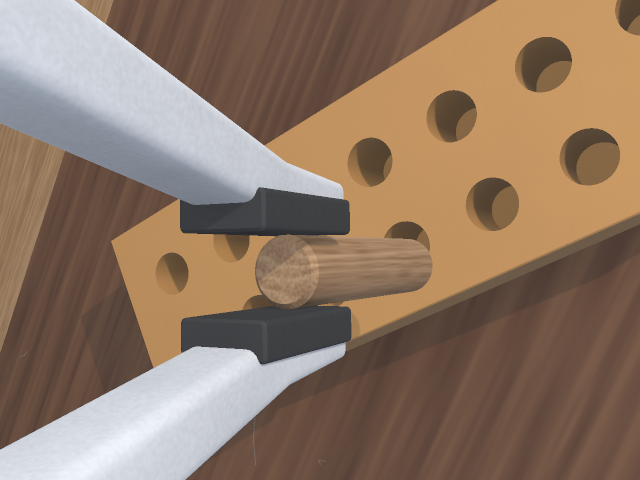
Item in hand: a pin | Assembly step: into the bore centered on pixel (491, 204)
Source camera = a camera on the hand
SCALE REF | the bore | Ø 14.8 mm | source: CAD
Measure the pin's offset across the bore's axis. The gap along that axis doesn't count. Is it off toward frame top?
No
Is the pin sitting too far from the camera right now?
Yes
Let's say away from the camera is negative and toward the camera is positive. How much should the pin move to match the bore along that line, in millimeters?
+14 mm
